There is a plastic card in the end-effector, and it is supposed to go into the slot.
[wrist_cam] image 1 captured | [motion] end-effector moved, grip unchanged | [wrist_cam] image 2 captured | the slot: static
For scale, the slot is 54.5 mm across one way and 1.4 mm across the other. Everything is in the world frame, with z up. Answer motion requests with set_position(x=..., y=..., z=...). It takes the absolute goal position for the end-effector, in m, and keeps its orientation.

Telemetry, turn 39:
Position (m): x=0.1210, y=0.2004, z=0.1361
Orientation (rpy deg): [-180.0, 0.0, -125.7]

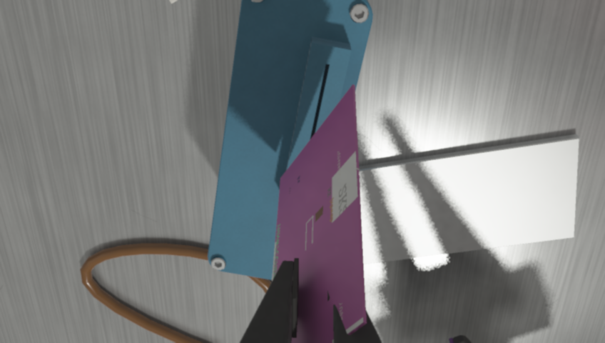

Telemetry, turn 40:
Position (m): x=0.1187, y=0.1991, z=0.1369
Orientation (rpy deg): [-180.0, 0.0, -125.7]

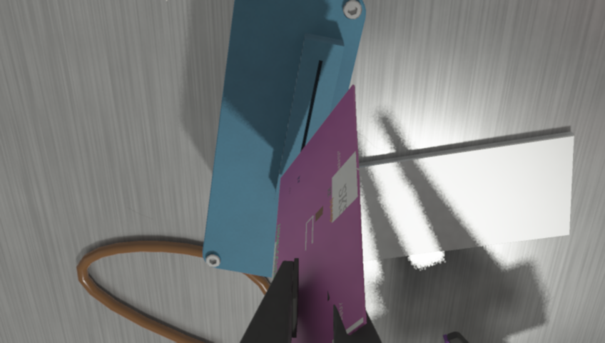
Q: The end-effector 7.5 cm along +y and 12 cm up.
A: set_position(x=0.1187, y=0.2741, z=0.2569)
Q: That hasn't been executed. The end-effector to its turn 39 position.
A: set_position(x=0.1210, y=0.2004, z=0.1361)
